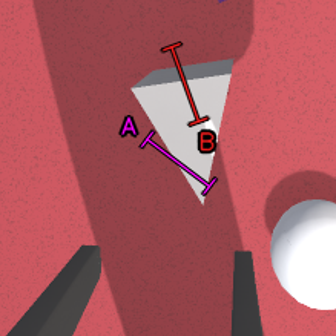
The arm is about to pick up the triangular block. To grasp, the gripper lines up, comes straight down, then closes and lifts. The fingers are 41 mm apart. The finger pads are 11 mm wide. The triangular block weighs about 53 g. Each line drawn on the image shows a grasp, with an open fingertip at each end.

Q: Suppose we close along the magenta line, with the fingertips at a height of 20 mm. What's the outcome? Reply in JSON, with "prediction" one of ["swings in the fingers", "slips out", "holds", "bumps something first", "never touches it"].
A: {"prediction": "holds"}
